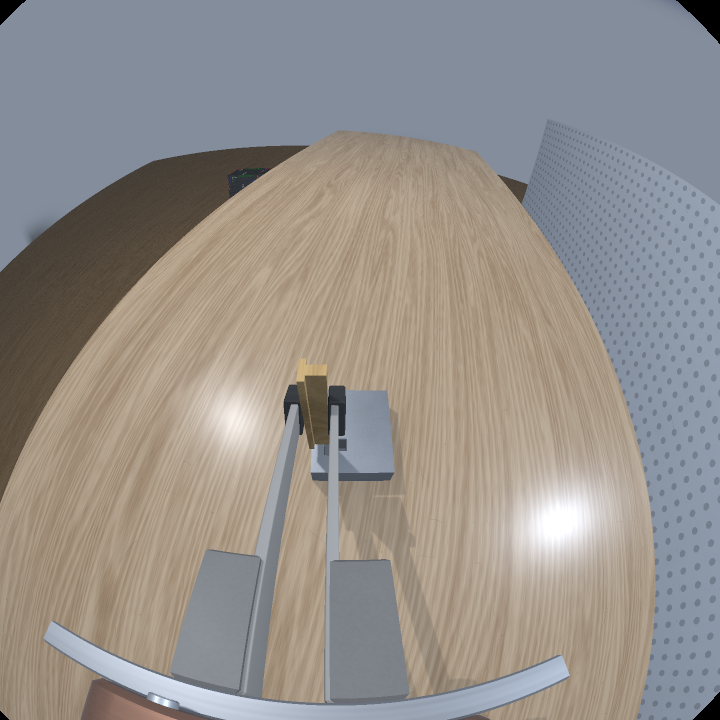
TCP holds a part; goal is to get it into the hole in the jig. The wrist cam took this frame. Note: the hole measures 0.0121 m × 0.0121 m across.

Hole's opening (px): x=335, y=444
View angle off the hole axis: 23 degrees
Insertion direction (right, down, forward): [-0.05, 0.61, 0.79]
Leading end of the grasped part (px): x=319, y=439
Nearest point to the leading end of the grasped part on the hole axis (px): x=335, y=438
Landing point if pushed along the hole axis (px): x=320, y=445
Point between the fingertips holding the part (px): x=317, y=401
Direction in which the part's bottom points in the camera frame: [-0.04, 0.61, 0.79]
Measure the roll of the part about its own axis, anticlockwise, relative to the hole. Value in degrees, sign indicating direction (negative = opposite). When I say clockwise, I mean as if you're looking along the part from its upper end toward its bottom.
0
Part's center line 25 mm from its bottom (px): x=317, y=417
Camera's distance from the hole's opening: 17.1 cm
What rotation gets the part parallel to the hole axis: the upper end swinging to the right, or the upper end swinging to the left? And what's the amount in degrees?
0 degrees
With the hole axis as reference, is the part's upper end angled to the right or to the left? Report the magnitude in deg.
0 degrees
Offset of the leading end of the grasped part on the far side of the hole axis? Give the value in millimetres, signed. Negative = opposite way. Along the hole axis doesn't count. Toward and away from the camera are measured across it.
-0.4
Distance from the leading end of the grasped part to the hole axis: 8.2 mm
